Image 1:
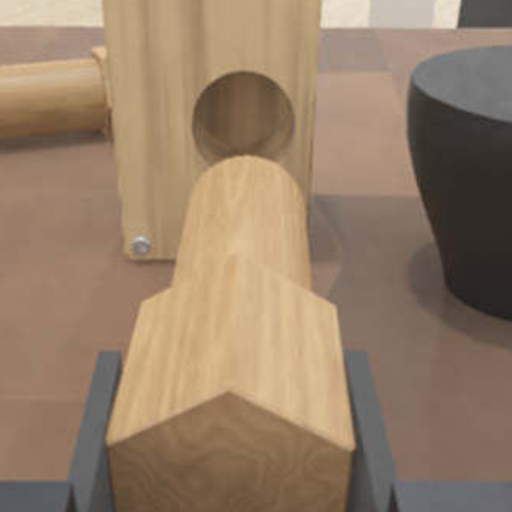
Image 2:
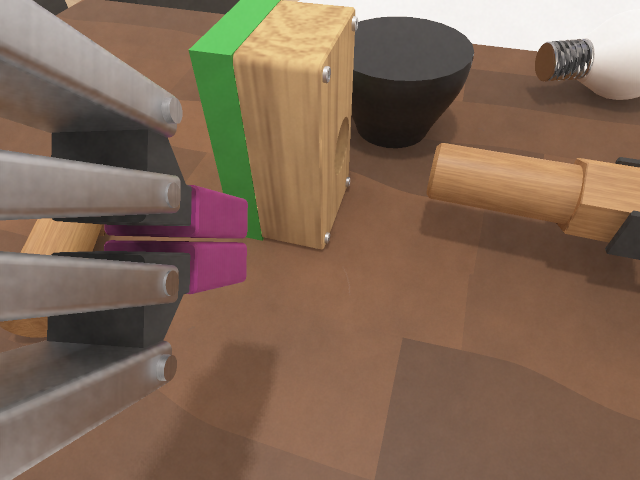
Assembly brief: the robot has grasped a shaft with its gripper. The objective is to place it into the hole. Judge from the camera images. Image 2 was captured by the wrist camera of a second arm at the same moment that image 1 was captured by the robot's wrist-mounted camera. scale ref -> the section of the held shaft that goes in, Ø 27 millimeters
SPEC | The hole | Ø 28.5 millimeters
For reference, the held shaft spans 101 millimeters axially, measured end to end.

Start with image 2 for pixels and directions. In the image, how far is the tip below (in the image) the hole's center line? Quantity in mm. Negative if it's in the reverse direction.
+4.4
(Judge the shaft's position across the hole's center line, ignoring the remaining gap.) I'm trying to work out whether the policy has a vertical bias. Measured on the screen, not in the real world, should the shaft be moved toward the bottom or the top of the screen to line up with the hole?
Top
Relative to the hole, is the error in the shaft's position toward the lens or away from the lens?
Away from the lens
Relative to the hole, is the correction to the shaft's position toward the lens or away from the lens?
Toward the lens
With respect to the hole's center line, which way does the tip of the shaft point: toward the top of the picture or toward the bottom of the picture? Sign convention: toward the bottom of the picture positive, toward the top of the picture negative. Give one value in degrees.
-1
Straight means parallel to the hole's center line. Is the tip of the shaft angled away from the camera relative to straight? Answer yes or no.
yes
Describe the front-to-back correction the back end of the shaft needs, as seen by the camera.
Leaning away from the camera
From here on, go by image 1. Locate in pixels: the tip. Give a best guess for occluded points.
(246, 211)
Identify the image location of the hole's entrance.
(243, 126)
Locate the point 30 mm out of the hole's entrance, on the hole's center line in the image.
(244, 164)
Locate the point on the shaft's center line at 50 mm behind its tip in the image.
(240, 315)
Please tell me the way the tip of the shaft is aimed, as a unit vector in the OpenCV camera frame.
[0.04, -0.61, 0.79]
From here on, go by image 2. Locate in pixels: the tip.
(431, 170)
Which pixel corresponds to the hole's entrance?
(341, 146)
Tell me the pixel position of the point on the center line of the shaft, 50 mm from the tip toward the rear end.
(541, 189)
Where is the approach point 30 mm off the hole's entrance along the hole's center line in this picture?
(402, 156)
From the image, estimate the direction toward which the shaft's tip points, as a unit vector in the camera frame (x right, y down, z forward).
[-0.95, -0.22, 0.23]
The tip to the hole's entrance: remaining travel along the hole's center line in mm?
44.8 mm
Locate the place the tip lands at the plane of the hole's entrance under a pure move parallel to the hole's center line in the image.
(341, 155)
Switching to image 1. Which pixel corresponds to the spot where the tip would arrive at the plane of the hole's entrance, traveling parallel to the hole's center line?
(244, 147)
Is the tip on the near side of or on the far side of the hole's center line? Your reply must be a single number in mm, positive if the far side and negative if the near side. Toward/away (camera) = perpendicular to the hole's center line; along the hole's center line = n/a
+5.8
